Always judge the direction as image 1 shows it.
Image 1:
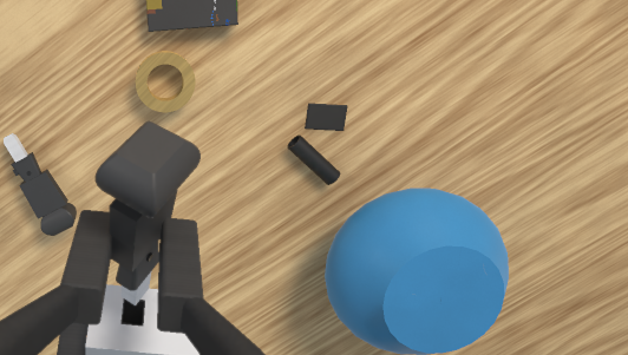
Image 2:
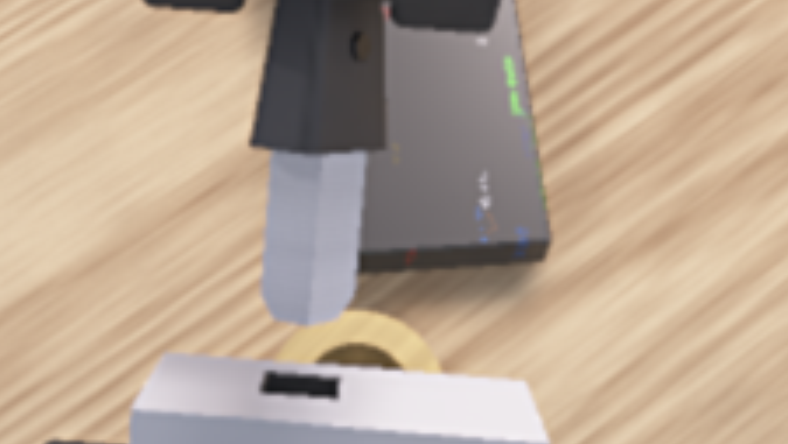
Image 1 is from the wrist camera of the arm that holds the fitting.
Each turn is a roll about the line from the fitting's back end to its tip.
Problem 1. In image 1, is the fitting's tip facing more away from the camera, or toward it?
away
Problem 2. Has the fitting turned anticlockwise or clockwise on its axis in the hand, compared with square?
clockwise
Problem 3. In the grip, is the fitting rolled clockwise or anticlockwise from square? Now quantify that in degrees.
30° clockwise
